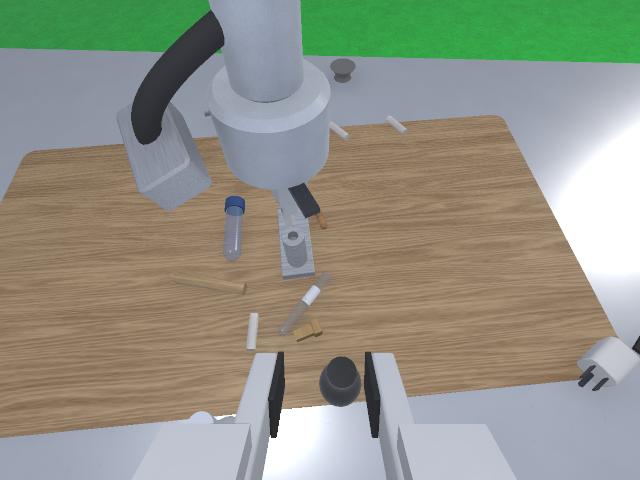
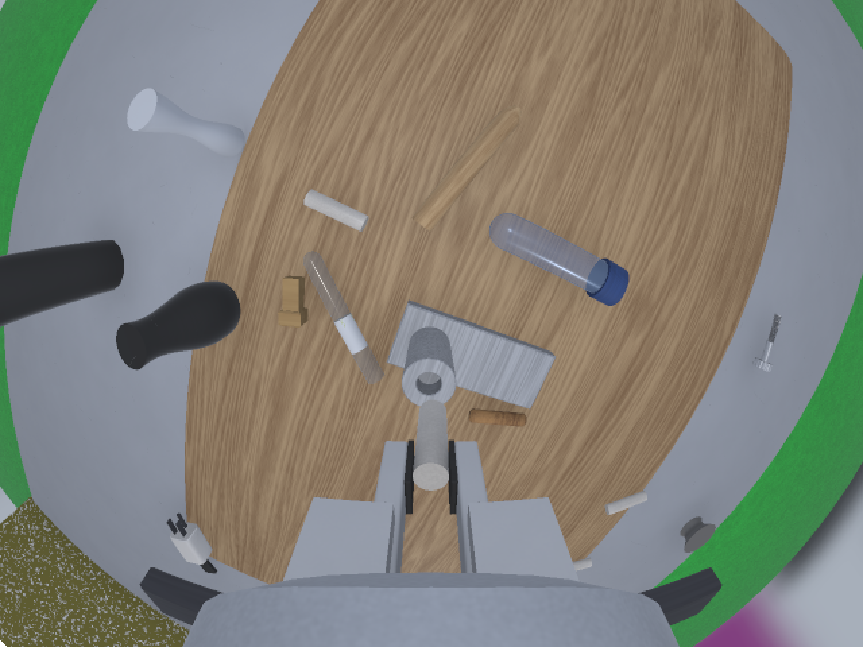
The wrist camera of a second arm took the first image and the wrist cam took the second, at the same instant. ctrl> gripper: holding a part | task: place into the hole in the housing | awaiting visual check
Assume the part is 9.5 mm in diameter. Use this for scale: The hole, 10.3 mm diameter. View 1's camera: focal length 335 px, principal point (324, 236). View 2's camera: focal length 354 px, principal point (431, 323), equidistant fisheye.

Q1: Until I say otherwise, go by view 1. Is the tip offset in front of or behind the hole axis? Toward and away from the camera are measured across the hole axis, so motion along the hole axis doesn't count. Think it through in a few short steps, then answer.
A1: View 1: tip at (288, 221), hole at (292, 235)
View 2: tip at (432, 411), hole at (428, 384)
Let g be the gap along the axis, d the offset away from view 1's camera, and s the offset to the right in view 1
s ≈ -0.9 mm
In view 1 it looks 13.9 mm out along the axis: 0.52 g + 0.86 d = 13.9
In view 2 it looks 1.5 mm across the axis (right is positive): 0.97 d - 0.24 s = 1.5
Solving: g = 24.5 mm, d = 1.3 mm
Final answer: behind
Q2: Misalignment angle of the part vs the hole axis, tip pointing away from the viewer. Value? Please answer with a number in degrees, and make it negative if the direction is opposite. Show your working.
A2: If it were straight, the part would be seen about 34° from end-on
It's seen about 33° from end-on
Its tail end leans 34 - 33 = 1° toward the viewer, so its tip points away from the viewer
Final answer: 1
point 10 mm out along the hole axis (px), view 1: (291, 230)
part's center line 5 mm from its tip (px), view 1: (288, 218)
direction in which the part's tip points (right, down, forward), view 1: [0.01, 0.49, 0.87]
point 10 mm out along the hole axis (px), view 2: (428, 394)
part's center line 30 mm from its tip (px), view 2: (431, 463)
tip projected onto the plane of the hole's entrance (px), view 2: (432, 382)
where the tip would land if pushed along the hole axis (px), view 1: (291, 234)
